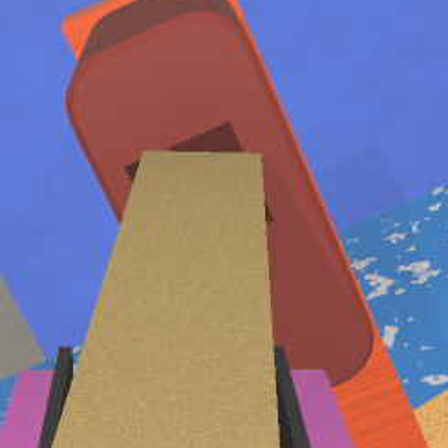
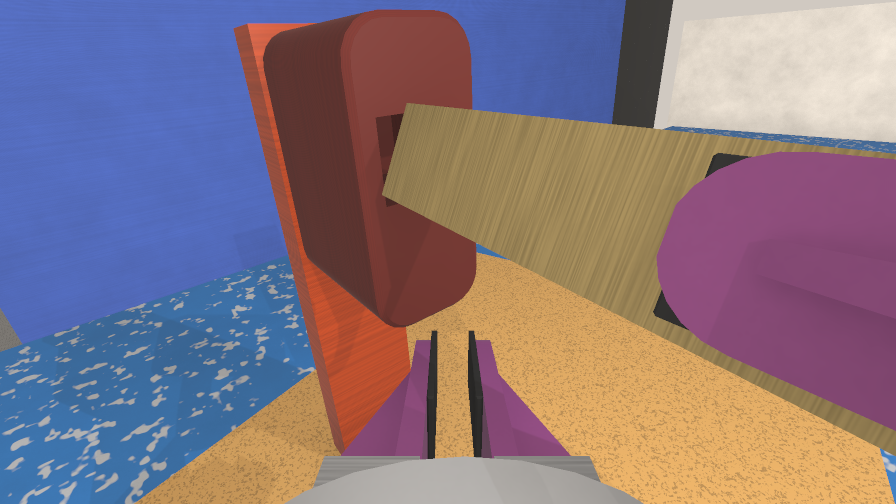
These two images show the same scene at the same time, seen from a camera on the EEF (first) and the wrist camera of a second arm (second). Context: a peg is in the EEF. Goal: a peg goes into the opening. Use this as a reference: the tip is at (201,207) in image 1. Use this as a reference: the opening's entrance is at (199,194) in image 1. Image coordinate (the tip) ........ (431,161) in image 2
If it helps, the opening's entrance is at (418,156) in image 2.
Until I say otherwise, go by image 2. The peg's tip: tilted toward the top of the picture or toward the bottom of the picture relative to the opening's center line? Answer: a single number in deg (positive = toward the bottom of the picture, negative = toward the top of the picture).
-2
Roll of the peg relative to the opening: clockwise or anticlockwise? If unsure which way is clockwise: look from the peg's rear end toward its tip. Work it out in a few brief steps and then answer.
Across its tip, its midline runs from (419,203) to (444,118)
Matched to the opening, that would run from (434,203) to (428,116)
So it's rolled about 24° clockwise
Final answer: Clockwise
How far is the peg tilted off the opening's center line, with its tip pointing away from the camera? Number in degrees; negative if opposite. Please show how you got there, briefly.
Tip at (431,161)
50 mm back along its center line: (589,209)
If it were straight, that would be at (605,204)
The difference has a component of 12.7 px nearer to the camera
At about 3.07 px/mm, that's 12.7 / 3.07 = 4.1 mm
Its rear end leans asin(4.1 / 50) = 5° that way, so its tip points further from the camera
Final answer: +5
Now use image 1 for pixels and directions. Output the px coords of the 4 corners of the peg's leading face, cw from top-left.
(143,150), (261,153), (257,262), (143,258)
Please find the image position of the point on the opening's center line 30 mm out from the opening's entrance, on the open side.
(207,249)
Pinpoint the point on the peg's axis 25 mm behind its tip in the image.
(195,259)
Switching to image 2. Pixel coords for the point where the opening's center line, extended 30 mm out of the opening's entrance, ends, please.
(497,175)
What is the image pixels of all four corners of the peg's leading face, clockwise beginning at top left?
(406,102), (477,131), (452,211), (381,194)
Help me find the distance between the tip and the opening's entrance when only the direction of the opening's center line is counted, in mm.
6.3
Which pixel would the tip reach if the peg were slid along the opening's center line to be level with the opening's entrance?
(417,158)
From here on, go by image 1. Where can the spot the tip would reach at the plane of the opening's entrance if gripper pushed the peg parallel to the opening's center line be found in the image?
(199,196)
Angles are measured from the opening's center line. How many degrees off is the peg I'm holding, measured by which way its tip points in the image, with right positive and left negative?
5°
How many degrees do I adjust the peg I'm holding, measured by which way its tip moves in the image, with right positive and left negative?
-5°
